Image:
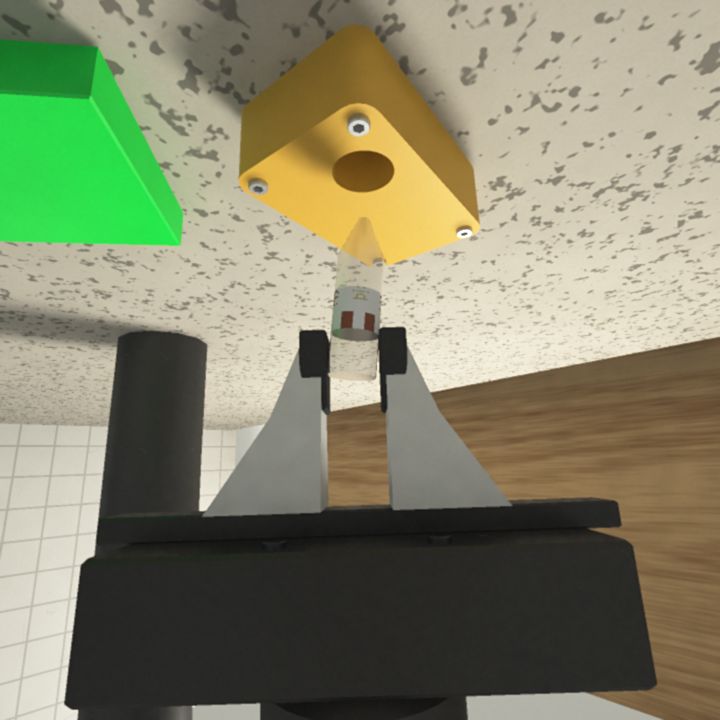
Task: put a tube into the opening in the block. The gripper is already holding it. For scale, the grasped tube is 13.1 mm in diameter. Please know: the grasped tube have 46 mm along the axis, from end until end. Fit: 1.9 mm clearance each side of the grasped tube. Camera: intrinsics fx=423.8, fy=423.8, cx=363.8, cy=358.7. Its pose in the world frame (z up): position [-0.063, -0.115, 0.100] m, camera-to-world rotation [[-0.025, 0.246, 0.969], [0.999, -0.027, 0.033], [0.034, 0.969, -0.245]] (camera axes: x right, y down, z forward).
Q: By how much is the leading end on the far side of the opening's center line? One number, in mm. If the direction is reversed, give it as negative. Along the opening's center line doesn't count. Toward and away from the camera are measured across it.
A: 9.3
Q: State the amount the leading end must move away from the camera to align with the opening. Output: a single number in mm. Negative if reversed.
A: -9.3
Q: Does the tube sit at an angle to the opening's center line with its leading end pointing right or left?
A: Right
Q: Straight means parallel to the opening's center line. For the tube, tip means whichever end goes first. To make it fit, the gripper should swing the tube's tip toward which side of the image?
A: Left
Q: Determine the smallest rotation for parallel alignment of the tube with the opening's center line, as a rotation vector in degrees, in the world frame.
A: [-6, -2, 0]
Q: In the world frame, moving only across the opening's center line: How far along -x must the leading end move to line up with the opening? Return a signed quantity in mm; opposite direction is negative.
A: 9.3
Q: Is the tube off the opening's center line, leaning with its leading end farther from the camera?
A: No
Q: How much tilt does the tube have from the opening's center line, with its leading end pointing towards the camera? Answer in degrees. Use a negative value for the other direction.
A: 1.9
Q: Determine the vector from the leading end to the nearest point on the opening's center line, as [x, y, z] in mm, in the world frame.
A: [-9.3, -0.2, 0.0]
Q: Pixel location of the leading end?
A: (364, 219)
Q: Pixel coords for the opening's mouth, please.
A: (363, 172)
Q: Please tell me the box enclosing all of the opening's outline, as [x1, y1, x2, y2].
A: [332, 150, 394, 192]
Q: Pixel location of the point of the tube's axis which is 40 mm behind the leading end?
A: (353, 354)
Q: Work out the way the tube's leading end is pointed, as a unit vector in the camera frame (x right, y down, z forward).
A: [0.07, -0.98, 0.21]
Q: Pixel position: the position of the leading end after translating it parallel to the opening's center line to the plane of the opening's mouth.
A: (363, 194)
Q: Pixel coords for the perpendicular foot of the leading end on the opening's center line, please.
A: (364, 200)
